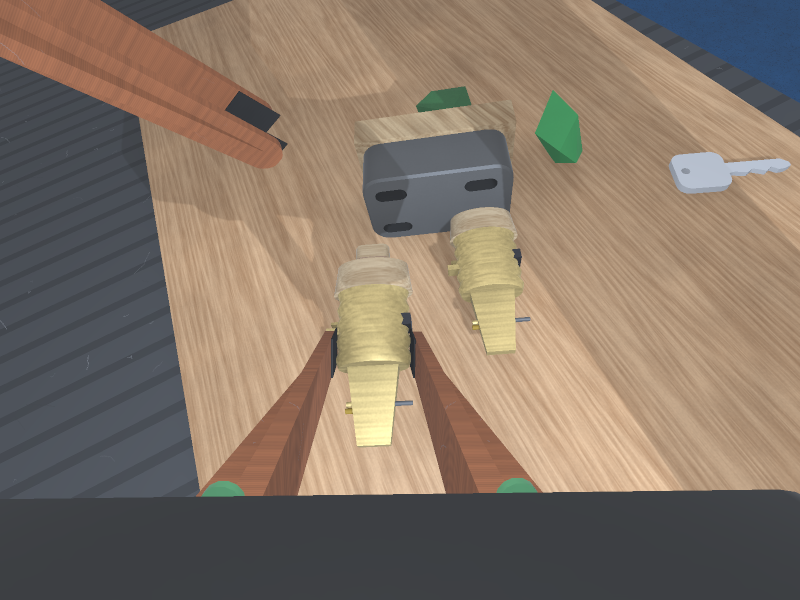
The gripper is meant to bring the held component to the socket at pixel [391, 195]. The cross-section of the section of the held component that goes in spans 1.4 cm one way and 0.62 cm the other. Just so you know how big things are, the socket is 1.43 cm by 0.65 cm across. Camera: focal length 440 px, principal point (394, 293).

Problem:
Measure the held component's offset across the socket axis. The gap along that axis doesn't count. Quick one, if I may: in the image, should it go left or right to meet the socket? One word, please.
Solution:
right

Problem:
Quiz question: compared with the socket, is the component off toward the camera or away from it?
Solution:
Away from it

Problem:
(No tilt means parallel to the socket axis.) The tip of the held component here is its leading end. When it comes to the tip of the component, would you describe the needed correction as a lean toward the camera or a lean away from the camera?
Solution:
Away

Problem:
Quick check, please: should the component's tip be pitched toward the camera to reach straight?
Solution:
No

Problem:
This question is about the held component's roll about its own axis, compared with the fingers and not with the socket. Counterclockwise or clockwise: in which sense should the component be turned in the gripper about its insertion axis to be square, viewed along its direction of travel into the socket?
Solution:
Clockwise

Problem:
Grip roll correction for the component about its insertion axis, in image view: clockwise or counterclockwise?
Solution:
clockwise
